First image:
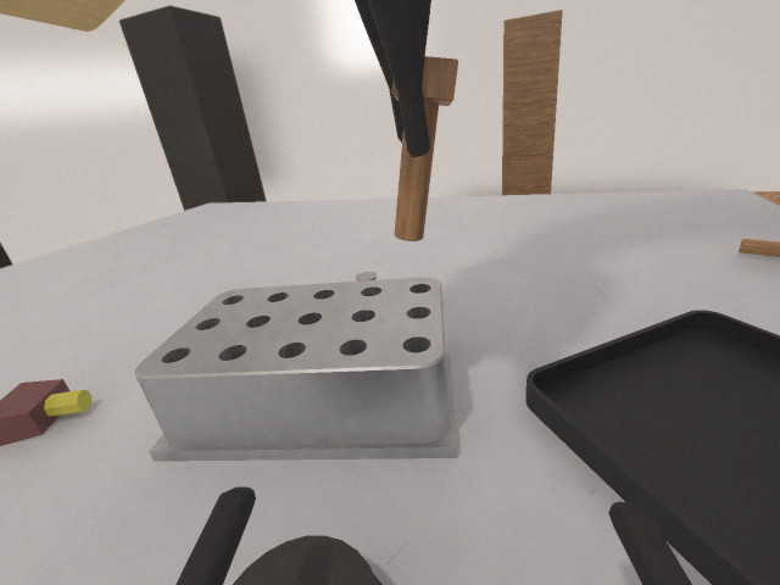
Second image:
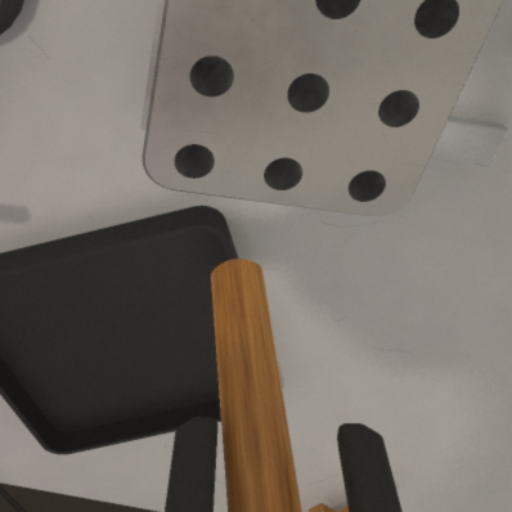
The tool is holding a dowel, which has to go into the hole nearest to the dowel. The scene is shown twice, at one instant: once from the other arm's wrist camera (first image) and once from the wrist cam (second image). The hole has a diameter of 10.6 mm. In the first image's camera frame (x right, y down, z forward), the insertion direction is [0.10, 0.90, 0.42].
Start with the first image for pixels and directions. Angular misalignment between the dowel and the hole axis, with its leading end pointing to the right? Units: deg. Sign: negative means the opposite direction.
-11

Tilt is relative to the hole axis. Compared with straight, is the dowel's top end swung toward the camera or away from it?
The top end is swung away from the camera.

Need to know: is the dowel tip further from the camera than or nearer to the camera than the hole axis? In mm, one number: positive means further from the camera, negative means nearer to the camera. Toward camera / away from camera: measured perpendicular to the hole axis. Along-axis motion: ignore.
8.3

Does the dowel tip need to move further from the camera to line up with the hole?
No
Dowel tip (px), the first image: [408, 237]
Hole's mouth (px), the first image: [416, 344]
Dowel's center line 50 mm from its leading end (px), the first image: [425, 76]
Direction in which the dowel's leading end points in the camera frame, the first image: [-0.09, 0.92, 0.37]
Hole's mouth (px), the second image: [194, 161]
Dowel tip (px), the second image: [236, 272]
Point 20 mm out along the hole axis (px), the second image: [194, 208]
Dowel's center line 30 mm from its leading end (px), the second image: [256, 438]
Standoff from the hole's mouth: 39.0 mm
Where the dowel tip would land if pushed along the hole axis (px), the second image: [225, 166]
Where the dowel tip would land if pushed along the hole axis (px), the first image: [417, 332]
